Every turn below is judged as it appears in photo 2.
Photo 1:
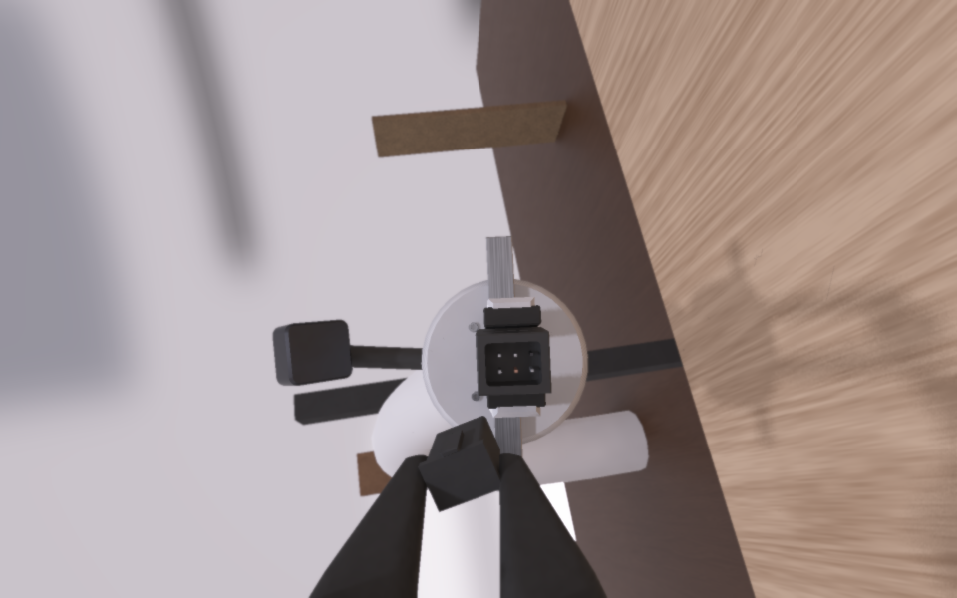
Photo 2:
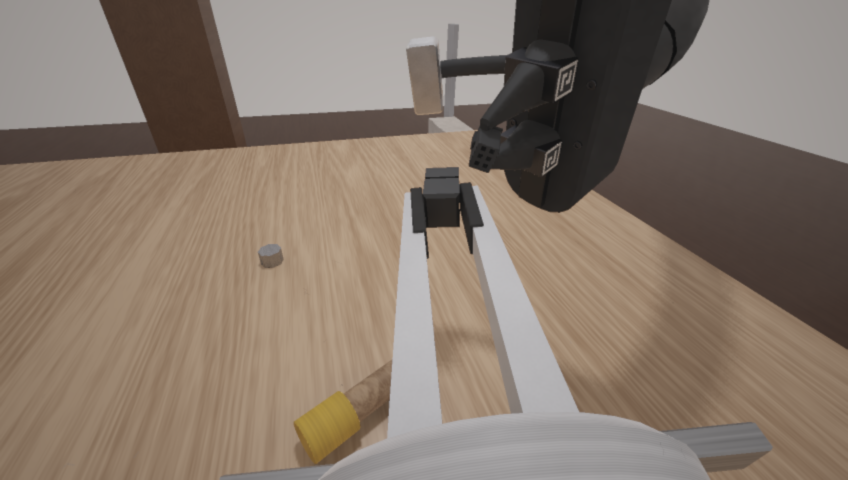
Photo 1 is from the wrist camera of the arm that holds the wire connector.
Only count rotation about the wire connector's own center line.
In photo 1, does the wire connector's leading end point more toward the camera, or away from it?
Away
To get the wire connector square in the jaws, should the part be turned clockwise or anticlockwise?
Anticlockwise
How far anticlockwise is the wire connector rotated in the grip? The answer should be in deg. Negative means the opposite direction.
-20
